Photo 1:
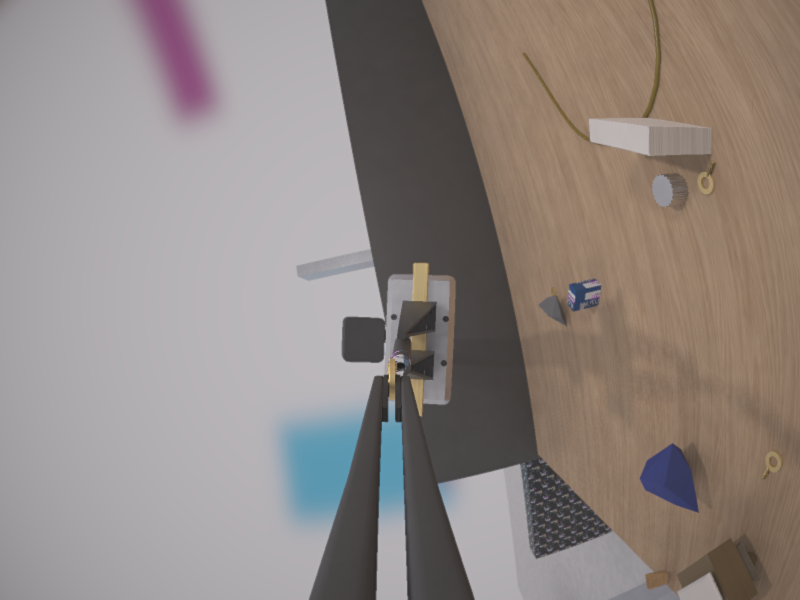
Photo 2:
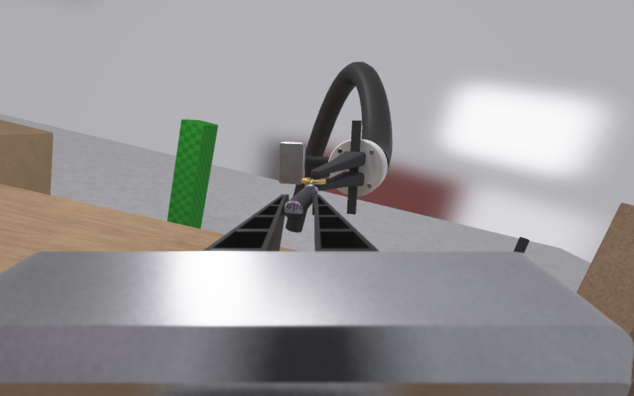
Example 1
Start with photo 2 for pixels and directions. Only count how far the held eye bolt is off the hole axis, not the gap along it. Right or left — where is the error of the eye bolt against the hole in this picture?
Left

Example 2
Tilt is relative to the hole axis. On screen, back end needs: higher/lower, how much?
Higher, 3°

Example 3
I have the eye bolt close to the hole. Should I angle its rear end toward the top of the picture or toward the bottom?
Top

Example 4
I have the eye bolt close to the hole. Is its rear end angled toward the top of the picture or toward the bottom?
Bottom

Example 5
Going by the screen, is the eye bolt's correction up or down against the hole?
The correction is down on the screen.
